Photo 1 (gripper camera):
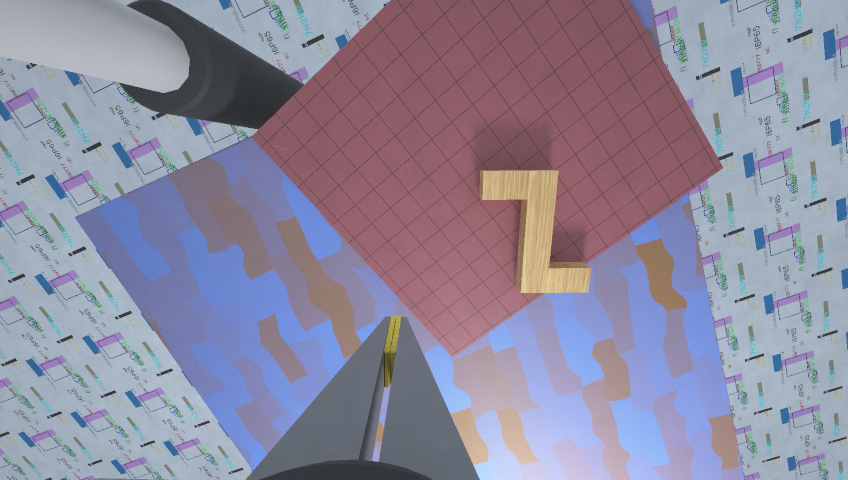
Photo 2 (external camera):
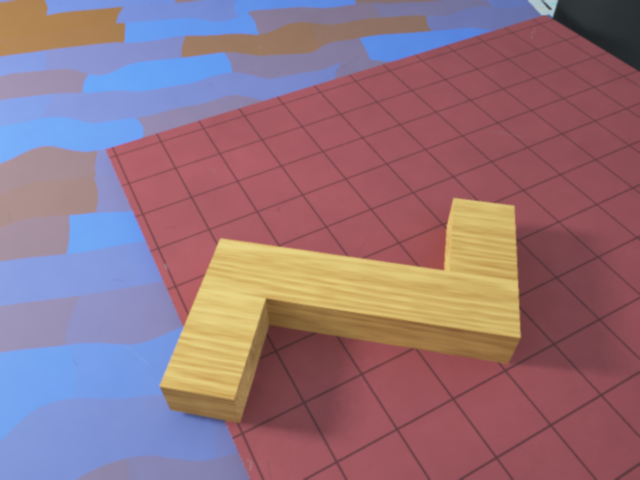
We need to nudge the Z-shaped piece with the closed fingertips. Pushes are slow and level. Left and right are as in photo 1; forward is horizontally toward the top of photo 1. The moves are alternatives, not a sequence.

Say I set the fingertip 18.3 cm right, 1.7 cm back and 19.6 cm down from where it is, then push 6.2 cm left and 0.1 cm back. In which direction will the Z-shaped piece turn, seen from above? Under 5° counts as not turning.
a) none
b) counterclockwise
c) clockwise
c

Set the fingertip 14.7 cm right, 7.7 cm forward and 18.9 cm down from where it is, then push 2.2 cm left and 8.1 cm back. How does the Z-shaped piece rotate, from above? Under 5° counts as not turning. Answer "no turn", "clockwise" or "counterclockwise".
counterclockwise

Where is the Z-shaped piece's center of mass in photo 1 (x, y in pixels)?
(535, 232)

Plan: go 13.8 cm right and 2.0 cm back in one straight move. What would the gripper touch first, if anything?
Nothing

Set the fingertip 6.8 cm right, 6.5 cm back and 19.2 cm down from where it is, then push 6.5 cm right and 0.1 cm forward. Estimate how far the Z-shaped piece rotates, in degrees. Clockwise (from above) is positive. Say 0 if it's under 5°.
-16

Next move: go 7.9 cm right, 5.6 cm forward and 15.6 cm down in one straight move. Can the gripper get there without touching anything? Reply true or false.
true

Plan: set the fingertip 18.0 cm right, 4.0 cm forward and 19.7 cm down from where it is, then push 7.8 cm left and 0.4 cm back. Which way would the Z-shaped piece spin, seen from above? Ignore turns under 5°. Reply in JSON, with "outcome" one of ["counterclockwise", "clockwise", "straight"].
{"outcome": "counterclockwise"}

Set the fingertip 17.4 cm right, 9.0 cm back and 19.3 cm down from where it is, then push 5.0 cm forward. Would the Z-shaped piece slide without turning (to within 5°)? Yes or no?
No

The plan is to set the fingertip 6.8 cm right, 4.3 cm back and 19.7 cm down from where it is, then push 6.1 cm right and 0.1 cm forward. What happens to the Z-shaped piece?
It slides, and turns counterclockwise by about 15° (seen from above).

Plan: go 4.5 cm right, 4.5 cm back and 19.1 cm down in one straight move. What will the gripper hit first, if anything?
Nothing

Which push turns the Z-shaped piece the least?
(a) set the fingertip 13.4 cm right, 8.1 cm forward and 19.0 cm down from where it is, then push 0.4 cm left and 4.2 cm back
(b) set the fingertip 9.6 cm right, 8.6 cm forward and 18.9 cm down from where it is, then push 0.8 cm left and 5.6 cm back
(a)
